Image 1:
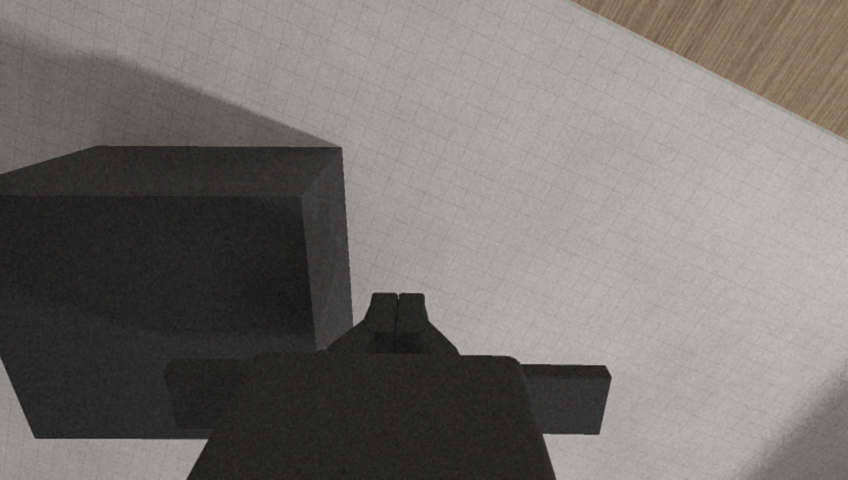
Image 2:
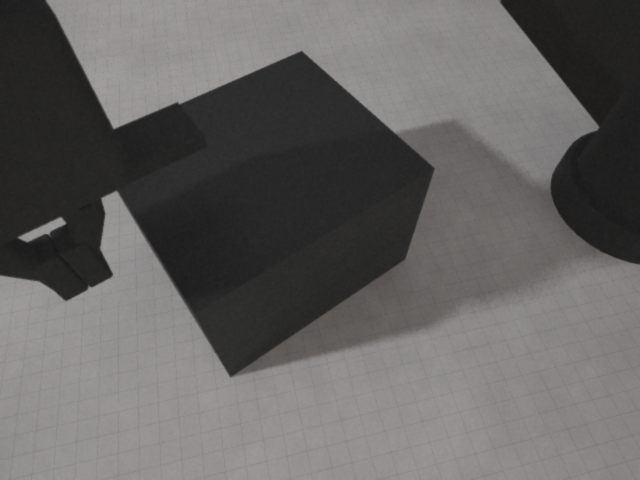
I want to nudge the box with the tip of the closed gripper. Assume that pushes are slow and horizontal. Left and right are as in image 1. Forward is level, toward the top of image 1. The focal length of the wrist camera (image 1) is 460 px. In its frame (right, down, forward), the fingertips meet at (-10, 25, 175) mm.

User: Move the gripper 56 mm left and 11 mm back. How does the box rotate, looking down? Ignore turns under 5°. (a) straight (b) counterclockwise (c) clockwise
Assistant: c

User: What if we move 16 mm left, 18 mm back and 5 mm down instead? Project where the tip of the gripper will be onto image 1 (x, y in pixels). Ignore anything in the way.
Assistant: (361, 338)

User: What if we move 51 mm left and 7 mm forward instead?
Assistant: (261, 290)

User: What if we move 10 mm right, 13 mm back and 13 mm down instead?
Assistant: (423, 316)

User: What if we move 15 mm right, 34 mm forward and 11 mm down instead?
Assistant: (438, 211)

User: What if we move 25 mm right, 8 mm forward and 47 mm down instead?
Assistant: (455, 239)

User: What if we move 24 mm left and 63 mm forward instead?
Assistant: (319, 140)
